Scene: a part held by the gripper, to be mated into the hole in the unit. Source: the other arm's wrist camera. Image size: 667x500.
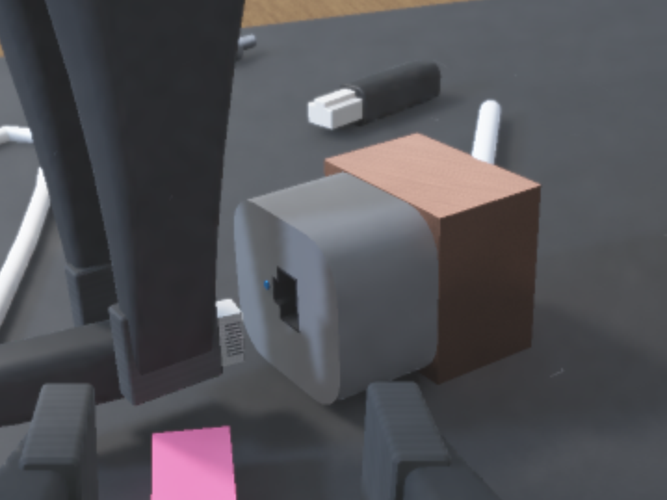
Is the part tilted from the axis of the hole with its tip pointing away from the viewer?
no

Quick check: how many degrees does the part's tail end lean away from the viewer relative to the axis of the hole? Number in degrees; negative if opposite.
7

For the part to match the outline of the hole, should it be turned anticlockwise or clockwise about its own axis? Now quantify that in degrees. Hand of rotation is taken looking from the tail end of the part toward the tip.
0 deg

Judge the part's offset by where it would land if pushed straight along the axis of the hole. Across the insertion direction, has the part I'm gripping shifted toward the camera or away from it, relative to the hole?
It has shifted away from the camera.

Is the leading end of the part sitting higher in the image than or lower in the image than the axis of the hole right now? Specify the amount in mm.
lower, 2.6 mm
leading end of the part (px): (238, 329)
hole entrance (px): (288, 299)
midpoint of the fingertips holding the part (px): (148, 360)
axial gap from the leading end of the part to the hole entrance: 12.3 mm
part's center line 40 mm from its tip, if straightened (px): (58, 392)
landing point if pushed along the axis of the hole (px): (288, 312)
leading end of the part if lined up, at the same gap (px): (237, 316)
